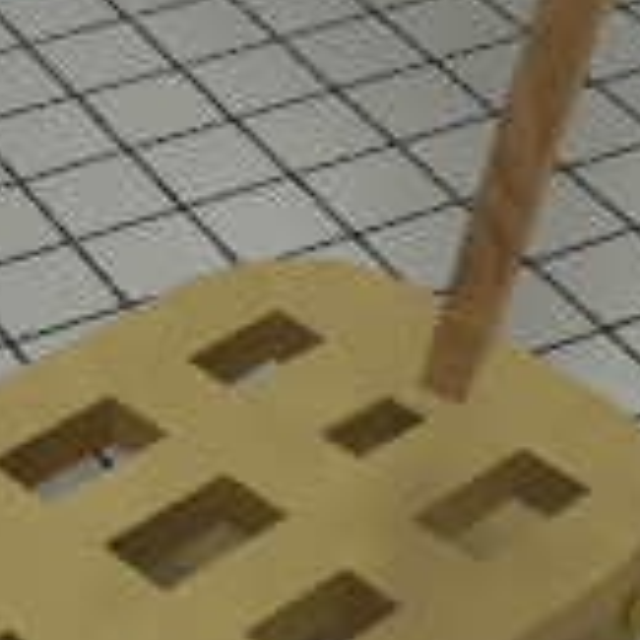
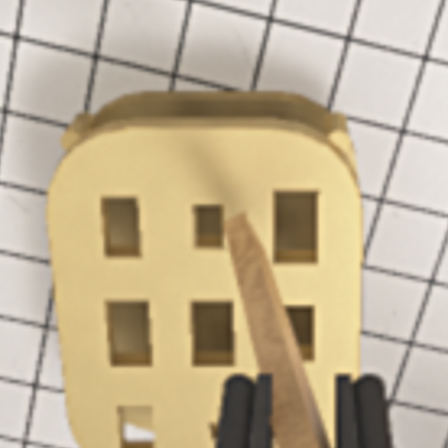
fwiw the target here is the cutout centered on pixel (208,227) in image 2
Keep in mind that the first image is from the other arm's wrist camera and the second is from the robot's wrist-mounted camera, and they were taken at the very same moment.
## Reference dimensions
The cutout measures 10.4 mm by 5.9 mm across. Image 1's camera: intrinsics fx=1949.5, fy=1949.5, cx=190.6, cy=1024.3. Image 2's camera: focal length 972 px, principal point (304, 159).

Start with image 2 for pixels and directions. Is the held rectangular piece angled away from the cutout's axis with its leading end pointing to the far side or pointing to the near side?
far side
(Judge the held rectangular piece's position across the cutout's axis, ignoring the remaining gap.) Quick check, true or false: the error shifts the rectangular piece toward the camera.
True
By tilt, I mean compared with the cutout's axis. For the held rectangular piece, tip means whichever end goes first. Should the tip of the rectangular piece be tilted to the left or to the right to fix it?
The tip should be tilted to the right.
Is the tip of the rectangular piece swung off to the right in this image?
No.
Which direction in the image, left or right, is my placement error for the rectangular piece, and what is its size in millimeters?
Right, 8 mm
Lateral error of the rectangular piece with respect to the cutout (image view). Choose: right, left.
Right
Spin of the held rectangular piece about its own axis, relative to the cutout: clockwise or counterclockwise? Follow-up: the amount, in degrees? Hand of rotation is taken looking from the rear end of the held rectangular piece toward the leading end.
25.4° counterclockwise
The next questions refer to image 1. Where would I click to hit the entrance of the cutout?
(374, 423)
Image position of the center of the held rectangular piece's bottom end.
(454, 369)
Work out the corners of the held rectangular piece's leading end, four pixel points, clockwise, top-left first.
(446, 335), (490, 353), (462, 405), (417, 387)
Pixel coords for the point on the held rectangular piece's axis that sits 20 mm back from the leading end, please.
(508, 203)
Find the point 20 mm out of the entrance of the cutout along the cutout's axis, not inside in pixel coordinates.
(386, 259)
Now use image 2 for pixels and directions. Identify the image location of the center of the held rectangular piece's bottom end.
(243, 235)
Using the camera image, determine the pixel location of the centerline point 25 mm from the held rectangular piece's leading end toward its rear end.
(258, 285)
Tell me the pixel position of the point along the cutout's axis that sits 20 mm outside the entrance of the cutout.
(199, 269)
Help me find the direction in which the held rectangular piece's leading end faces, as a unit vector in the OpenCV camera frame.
[-0.17, -0.29, 0.94]
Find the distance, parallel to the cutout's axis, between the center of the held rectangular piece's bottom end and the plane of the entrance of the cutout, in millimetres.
10 mm
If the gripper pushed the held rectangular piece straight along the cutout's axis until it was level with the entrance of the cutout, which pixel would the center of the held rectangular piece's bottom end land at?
(246, 216)
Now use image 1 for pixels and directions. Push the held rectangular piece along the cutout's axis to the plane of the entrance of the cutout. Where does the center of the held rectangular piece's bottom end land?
(445, 447)
